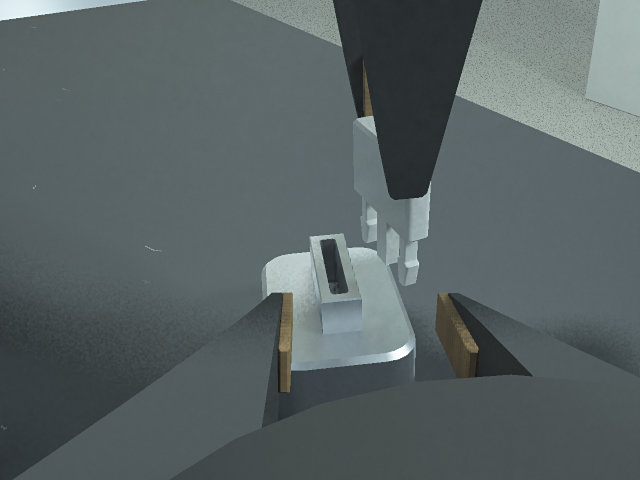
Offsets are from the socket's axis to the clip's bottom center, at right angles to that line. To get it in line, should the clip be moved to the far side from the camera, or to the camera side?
To the far side from the camera, 4.6 mm.

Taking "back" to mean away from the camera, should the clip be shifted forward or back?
back

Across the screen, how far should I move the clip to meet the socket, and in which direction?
16.9 mm to the left

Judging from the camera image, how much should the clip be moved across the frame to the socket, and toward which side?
16.9 mm toward the left

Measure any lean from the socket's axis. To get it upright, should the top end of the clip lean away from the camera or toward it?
away

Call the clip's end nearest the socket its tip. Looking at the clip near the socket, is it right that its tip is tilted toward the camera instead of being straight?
No

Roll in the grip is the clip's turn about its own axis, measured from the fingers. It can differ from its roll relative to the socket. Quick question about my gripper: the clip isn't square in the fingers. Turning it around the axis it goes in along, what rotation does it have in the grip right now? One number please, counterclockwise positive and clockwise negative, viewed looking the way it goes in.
16°

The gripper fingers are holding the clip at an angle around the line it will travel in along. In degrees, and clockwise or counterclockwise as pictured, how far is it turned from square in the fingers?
16 degrees, counterclockwise

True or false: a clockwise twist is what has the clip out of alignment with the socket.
False

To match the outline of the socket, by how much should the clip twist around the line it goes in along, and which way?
Clockwise, 16°.
